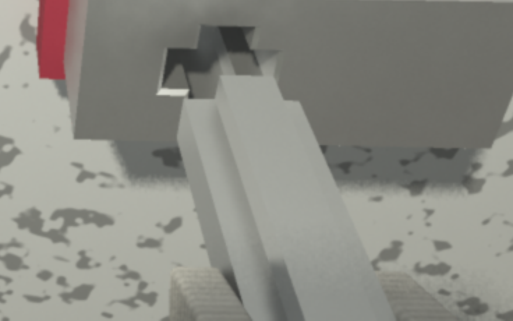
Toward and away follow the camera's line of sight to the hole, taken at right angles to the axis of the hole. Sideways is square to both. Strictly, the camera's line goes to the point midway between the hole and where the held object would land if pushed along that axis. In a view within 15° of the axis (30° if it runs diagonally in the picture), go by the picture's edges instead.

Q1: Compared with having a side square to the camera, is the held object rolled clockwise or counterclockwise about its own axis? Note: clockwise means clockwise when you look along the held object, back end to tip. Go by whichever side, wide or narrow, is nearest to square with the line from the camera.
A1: Clockwise

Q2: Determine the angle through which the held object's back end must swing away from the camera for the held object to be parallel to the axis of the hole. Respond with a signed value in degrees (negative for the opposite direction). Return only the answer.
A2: 0

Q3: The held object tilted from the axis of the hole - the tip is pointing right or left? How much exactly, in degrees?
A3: 0°

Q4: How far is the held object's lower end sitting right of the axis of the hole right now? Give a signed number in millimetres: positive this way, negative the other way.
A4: 0.1

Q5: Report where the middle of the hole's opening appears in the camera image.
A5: [220, 72]

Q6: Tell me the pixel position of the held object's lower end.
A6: [237, 119]

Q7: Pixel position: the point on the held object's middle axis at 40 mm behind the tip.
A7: [292, 277]

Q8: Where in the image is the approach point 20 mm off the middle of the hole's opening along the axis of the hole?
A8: [242, 135]

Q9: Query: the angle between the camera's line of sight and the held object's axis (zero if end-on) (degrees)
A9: 45°

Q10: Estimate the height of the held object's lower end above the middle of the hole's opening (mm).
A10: 15.4 mm

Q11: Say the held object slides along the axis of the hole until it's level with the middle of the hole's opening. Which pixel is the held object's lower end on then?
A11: [220, 72]
